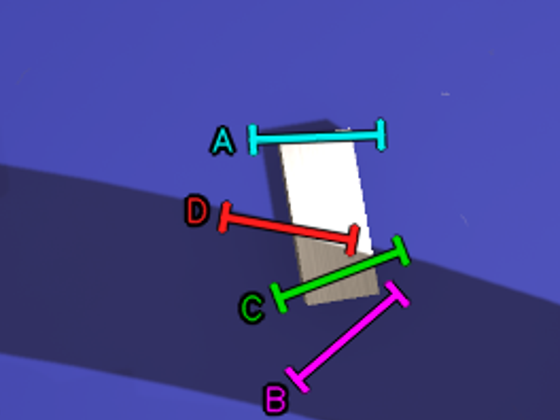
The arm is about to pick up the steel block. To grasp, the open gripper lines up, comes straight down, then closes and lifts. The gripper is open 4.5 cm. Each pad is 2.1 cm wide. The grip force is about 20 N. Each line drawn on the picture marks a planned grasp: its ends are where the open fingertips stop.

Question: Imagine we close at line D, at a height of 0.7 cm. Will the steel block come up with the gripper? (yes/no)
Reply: no
